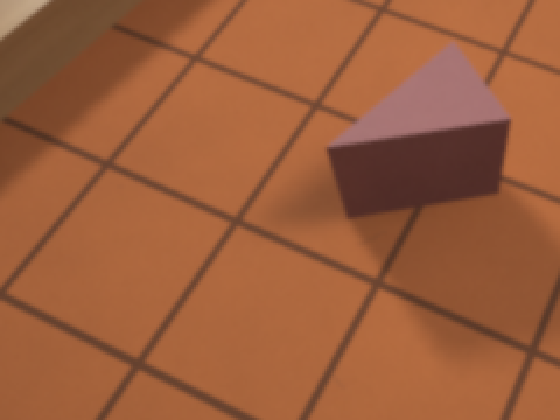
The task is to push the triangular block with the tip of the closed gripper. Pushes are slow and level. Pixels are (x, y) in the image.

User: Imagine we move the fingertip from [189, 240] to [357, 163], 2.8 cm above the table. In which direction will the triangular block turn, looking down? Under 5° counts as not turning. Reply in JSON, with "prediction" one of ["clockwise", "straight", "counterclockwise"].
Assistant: {"prediction": "straight"}
